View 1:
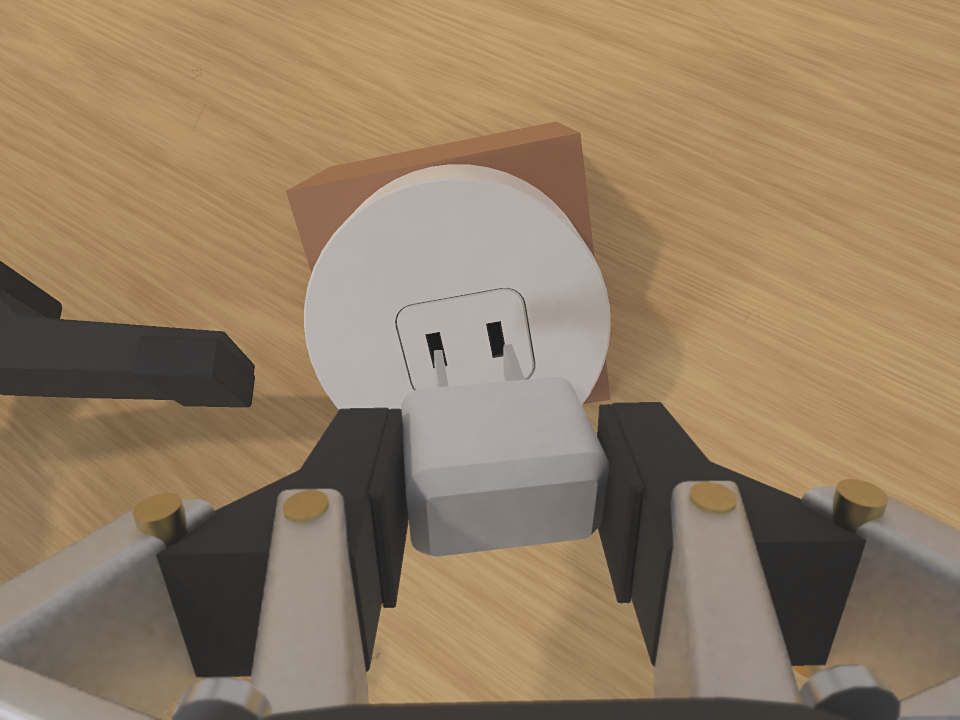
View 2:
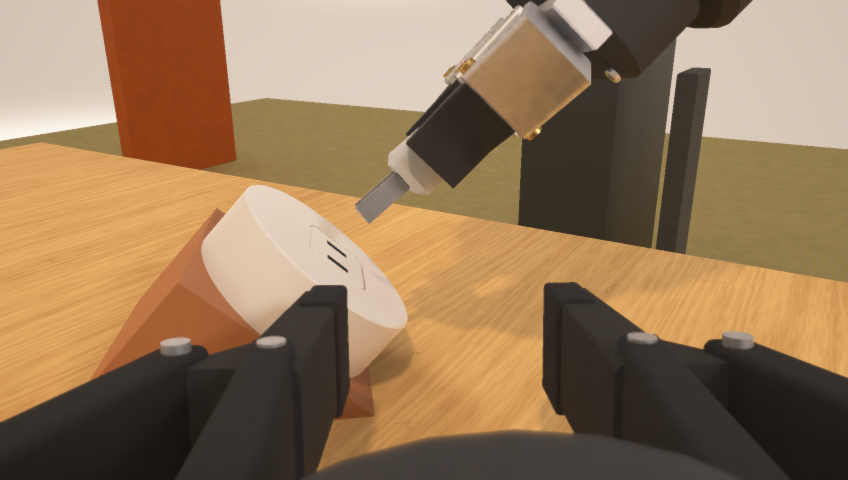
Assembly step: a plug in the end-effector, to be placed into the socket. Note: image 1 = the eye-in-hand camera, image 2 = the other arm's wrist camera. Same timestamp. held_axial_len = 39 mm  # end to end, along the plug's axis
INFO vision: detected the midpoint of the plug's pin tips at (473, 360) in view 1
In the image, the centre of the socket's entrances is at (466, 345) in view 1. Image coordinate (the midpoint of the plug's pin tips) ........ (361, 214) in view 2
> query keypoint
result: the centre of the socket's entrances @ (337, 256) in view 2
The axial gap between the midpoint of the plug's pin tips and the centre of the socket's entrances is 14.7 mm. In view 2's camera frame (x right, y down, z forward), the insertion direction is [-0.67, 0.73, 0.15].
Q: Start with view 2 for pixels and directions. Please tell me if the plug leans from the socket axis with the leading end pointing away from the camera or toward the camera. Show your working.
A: If it were straight, the plug would be seen about 79° from end-on
It's seen about 88° from end-on
Its tail end leans 88 - 79 = 9° away from the camera, so its leading end points toward the camera
So: Toward

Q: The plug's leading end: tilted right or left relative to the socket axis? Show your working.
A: Leading end at (361, 214)
20 mm back along its center line: (410, 171)
If it were straight, that would be at (404, 165)
The difference has a component of 7.9 px right
At about 3.29 px/mm, that's 7.9 / 3.29 = 2.4 mm
Its tail end leans asin(2.4 / 20) = 7° that way, so its leading end points left
So: Left

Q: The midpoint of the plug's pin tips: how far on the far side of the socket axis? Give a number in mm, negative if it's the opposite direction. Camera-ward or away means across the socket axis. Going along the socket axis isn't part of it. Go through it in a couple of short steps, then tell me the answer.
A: View 2: leading end at (361, 214), socket at (337, 256)
View 1: leading end at (473, 360), socket at (466, 345)
Let g be the gap along the axis, d the offset away from view 2's camera, and s the offset to the right in view 2
s ≈ -3.1 mm
In view 2 it looks 14.5 mm out along the axis: 0.97 g + 0.26 d = 14.5
In view 1 it looks 1.4 mm across the axis (right is positive): 1.0 d - 0.01 s = 1.4
Solving: g = 14.6 mm, d = 1.4 mm
So: +1.4

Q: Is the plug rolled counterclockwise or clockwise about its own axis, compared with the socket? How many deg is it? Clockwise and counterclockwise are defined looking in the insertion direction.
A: Clockwise, 9 degrees

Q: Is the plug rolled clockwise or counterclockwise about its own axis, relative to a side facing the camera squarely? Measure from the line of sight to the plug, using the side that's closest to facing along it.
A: Counterclockwise
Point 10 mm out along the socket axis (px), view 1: (465, 365)
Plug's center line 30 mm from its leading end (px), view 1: (500, 471)
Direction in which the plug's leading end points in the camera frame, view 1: [-0.14, -0.52, 0.84]
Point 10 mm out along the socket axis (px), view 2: (358, 232)
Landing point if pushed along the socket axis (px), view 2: (330, 248)
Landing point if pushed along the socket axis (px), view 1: (473, 331)

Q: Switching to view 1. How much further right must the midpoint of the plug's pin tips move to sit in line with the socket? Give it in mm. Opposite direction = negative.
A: -1.4
